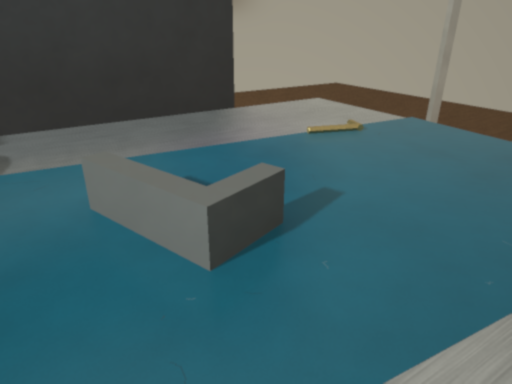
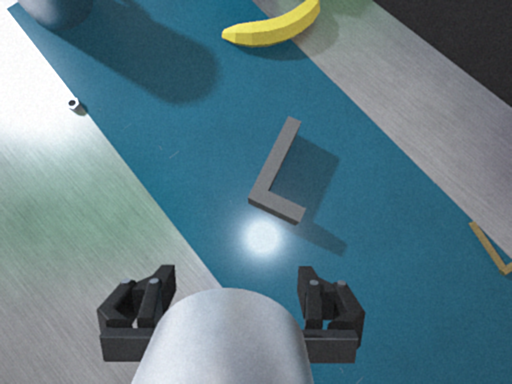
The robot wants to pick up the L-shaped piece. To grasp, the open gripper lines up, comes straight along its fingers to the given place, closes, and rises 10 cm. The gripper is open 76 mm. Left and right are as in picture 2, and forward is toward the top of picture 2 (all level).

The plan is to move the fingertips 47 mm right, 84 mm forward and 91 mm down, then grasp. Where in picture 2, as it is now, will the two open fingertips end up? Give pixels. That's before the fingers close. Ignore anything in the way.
(252, 183) and (328, 184)

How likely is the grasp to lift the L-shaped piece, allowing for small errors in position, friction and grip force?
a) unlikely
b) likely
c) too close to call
a
